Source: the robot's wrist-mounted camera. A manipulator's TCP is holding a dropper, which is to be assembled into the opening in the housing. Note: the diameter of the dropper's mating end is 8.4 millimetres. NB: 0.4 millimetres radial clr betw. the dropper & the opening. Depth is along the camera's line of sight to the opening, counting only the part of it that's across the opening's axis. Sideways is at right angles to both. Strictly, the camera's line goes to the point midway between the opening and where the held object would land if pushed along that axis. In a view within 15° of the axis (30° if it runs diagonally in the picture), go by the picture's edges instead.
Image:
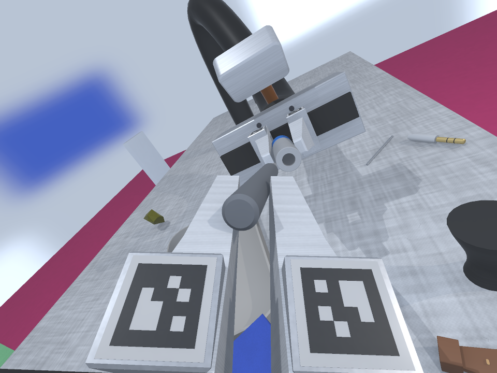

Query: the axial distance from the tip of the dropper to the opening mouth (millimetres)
8
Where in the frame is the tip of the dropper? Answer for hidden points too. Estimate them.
[275, 164]
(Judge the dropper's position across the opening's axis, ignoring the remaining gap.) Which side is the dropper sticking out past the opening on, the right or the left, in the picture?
left
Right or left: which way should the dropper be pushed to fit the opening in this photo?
It should be pushed to the right.
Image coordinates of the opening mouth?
[288, 159]
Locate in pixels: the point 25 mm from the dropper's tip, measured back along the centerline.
[271, 168]
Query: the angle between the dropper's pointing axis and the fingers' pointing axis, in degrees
37
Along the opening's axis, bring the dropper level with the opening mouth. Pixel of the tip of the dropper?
[274, 160]
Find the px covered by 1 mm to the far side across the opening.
1.4
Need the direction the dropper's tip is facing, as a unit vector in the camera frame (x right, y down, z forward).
[0.18, -0.19, 0.96]
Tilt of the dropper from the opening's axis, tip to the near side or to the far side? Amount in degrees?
13° to the far side
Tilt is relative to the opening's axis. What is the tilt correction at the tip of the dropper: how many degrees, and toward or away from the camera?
13° toward the camera
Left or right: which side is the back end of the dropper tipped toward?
Left
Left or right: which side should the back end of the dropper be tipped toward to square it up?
Right
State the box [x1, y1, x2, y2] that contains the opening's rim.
[282, 153, 295, 166]
